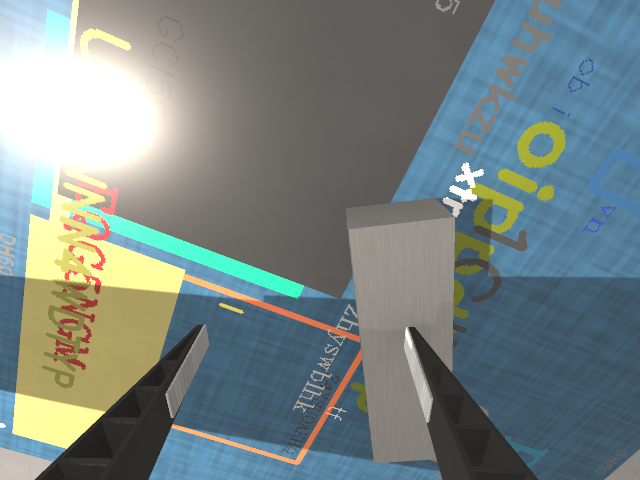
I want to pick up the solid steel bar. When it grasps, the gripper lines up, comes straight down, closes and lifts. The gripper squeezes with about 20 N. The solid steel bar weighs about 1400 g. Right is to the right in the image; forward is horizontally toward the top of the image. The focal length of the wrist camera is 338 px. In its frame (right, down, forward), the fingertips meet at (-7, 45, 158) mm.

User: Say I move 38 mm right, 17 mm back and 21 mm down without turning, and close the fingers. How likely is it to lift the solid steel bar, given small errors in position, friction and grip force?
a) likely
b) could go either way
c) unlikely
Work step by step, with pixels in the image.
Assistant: Open fingertips: (293, 337) and (464, 339)
Their height above the table: 11 mm
Way in: clear.
The fingers overlap it by 18 mm from their tips.
Width at the pads: 43 mm
Once gripped, the pads press on it about 5° from head-on.
Weight: about 1400 g
Center of mass: (401, 342), 1 mm horizontally from the middle of where it's gripped
The pads can hold that.
Answer: a

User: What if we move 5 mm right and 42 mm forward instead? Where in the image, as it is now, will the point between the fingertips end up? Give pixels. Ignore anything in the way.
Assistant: (315, 254)

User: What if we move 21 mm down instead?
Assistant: (308, 309)

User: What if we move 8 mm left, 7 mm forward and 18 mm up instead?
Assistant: (282, 350)

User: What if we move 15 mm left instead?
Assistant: (274, 335)
